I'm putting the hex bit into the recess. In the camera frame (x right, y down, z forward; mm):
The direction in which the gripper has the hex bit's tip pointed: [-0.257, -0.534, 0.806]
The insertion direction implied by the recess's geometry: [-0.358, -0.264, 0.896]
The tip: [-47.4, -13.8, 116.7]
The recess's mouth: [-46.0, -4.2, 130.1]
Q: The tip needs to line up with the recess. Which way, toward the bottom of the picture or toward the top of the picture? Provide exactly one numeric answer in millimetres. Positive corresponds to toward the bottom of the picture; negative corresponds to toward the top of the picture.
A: 13.0

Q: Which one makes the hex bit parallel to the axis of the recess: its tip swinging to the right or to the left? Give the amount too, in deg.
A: 5 degrees left

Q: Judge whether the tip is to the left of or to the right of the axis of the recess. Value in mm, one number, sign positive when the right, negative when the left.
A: -4.9

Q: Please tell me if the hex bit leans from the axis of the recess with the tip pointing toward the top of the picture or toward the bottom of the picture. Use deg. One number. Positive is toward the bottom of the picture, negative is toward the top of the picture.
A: -17
